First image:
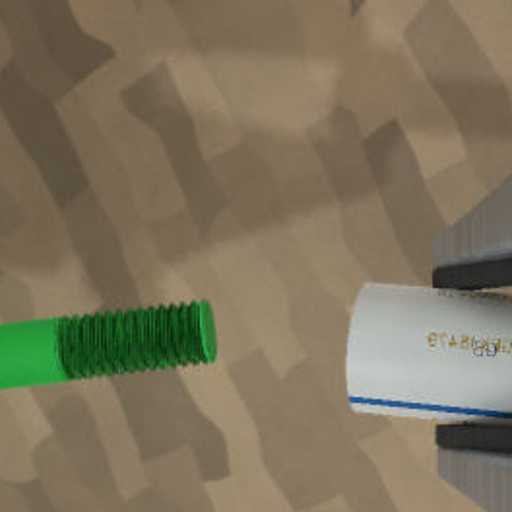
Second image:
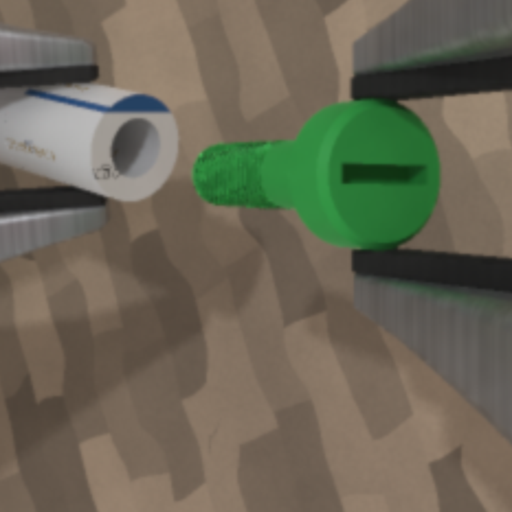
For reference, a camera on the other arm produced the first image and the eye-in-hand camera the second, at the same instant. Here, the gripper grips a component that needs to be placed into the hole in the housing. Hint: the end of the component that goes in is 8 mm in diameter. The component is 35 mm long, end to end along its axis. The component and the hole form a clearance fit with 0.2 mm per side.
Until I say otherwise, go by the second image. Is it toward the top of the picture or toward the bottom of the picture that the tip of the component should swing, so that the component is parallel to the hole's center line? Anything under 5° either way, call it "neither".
up
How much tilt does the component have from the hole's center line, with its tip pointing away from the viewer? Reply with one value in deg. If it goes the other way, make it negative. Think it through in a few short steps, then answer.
Tip at [219, 174]
30 mm back along its center line: [354, 174]
If it were straight, that would be at [403, 223]
The difference has a component of 49.8 px toward the viewer
At about 5.99 px/mm, that's 49.8 / 5.99 = 8.3 mm
Its rear end leans asin(8.3 / 30) = 16° that way, so its tip points away from the viewer
Final answer: 16
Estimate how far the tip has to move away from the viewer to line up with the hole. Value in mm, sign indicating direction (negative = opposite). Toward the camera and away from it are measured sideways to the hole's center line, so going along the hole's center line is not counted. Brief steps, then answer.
The second image: tip at [219, 174], hole at [136, 148]
The first image: tip at [211, 331], hole at [363, 346]
Let g be the gap along the axis, d the offset away from the second image's camera, and s the offset downward in the second image
s ≈ 0.6 mm
In the second image it looks 10.8 mm out along the axis: 0.63 g + 0.78 d = 10.8
In the first image it looks 18.3 mm out along the axis: 0.97 g - 0.21 d + 0.08 s = 18.3
Solving: g = 18.6 mm, d = -1.2 mm
Final answer: 1.2
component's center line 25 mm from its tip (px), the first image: [1, 356]
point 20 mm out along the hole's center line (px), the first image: [202, 332]
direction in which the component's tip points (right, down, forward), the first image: [0.99, -0.12, 0.02]
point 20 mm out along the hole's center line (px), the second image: [233, 173]
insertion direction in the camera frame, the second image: [-0.70, -0.15, 0.69]
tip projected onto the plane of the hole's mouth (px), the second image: [129, 151]
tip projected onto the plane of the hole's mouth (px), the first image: [361, 344]
